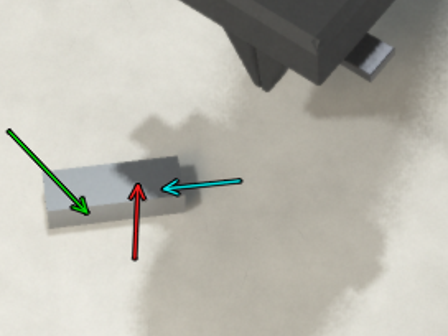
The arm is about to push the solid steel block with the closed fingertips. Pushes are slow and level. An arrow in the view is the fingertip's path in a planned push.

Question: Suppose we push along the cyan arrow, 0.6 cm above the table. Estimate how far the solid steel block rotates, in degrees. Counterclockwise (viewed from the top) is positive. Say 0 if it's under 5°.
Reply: 0
